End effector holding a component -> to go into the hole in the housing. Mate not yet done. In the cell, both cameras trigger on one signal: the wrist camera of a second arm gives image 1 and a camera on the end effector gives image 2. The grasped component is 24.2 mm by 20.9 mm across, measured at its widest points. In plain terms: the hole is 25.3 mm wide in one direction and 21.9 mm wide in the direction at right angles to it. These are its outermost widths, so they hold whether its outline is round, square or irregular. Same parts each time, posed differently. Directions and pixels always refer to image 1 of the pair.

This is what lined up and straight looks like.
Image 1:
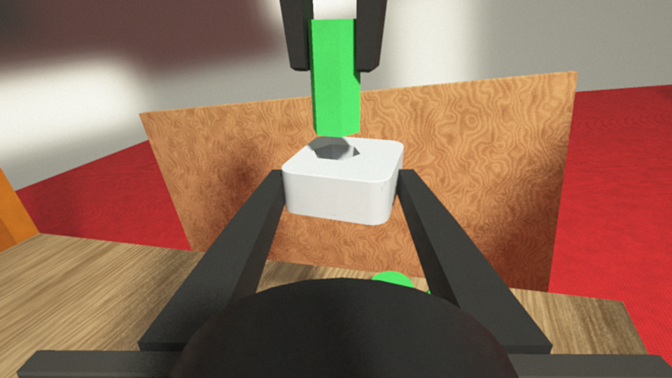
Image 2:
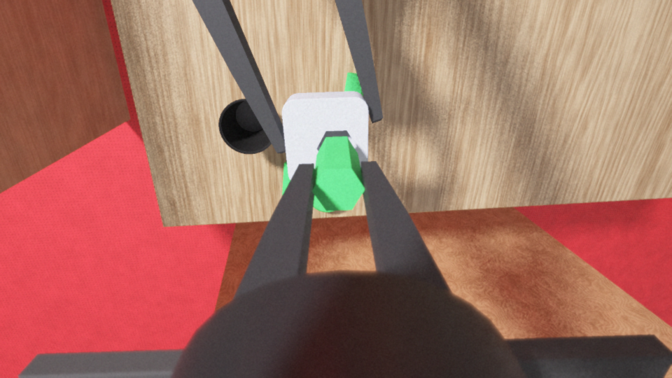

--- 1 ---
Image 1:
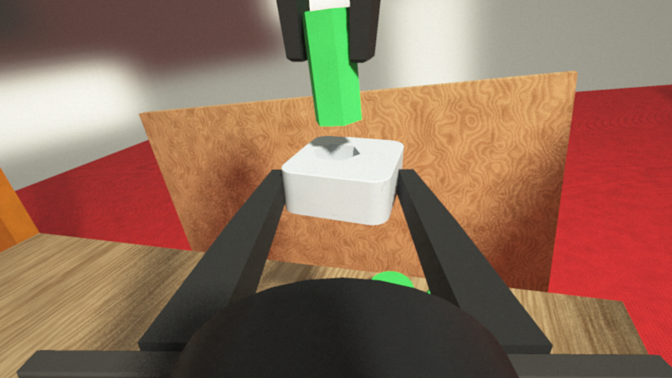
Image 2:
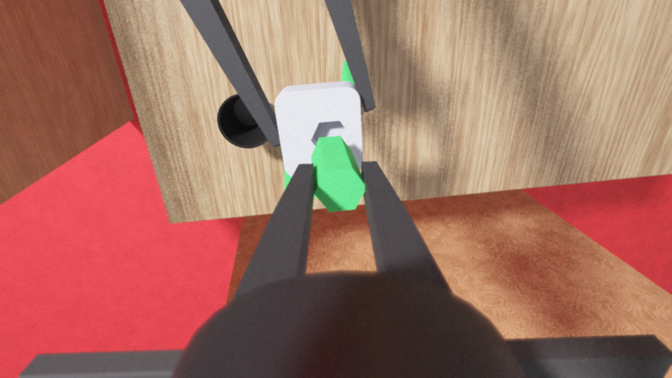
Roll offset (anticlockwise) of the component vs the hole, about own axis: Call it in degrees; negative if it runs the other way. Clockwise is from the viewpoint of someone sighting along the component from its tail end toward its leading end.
0
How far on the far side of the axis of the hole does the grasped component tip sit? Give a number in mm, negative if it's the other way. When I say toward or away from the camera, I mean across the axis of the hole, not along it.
3.8
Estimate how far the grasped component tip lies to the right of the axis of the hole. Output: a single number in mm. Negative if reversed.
1.3
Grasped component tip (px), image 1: (338, 120)
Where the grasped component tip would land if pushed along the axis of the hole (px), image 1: (338, 149)
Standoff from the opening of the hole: 15.2 mm
